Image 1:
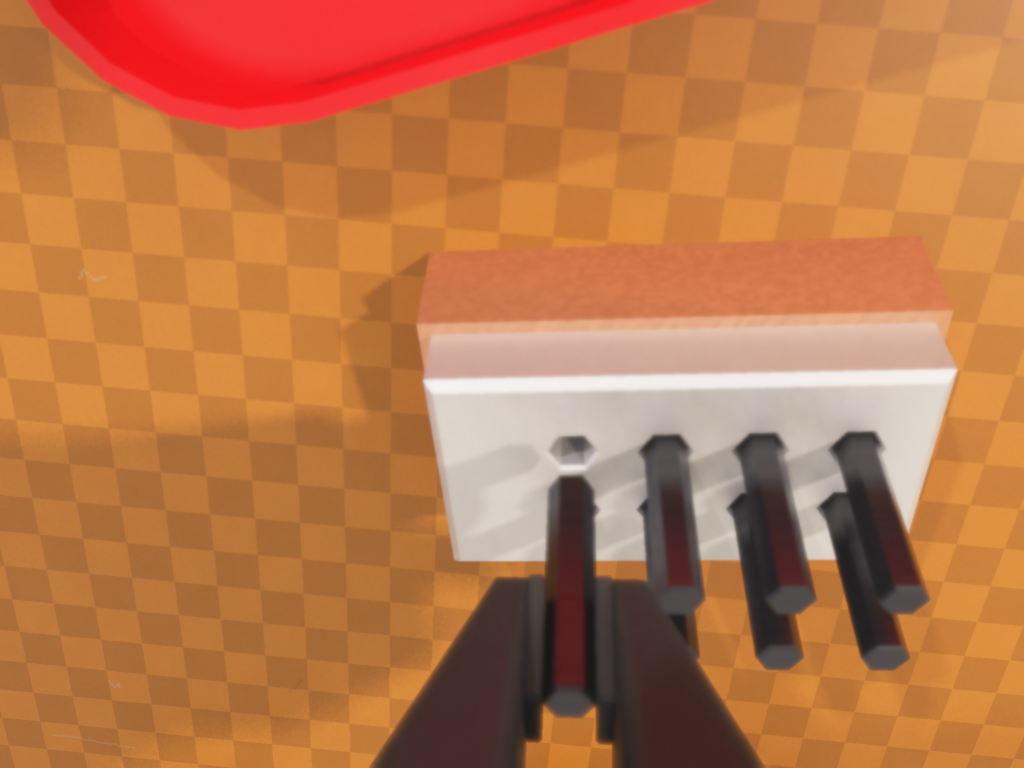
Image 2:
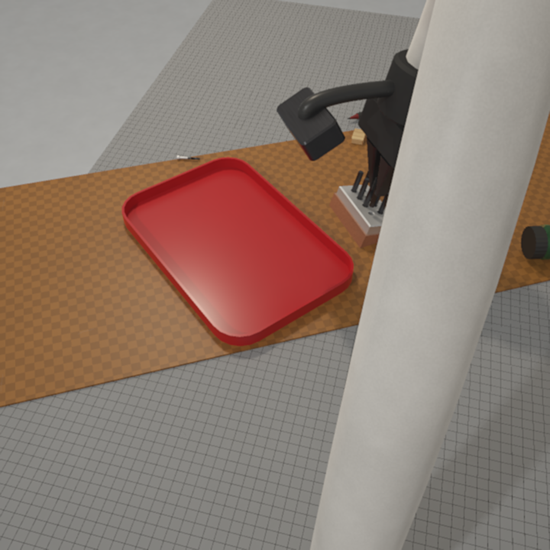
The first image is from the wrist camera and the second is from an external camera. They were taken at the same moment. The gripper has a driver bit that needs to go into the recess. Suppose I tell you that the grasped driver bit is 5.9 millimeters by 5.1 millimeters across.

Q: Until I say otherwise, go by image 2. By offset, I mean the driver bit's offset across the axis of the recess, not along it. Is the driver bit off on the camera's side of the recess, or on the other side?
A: the camera's side
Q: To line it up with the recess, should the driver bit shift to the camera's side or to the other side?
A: the other side
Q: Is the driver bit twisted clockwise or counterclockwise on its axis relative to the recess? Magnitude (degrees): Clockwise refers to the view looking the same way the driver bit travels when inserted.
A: 2.1° clockwise
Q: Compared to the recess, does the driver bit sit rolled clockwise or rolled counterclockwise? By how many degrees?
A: 2.1° clockwise
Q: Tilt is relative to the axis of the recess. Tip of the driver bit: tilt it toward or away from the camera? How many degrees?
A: Toward, 2.5°
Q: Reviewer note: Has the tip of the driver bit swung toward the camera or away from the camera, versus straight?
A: The tip has swung 2.5° away from the camera.
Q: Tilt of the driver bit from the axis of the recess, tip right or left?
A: right
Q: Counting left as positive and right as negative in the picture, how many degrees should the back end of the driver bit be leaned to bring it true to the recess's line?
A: -2.8°
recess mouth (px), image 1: [572, 453]
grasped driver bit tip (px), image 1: [571, 487]
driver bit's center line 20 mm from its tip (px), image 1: [570, 611]
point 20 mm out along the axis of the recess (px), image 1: [571, 569]
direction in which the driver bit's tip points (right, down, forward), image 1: [0.05, -0.60, 0.80]
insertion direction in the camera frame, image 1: [0.05, -0.65, 0.75]
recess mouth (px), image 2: [371, 213]
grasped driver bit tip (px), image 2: [371, 206]
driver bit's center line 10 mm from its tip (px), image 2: [374, 198]
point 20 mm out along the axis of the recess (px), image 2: [377, 197]
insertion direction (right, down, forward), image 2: [-0.23, 0.71, 0.66]
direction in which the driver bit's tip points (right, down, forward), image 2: [-0.17, 0.70, 0.69]
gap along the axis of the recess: 0.95 cm
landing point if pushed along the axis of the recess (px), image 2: [368, 213]
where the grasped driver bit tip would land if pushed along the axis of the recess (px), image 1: [571, 436]
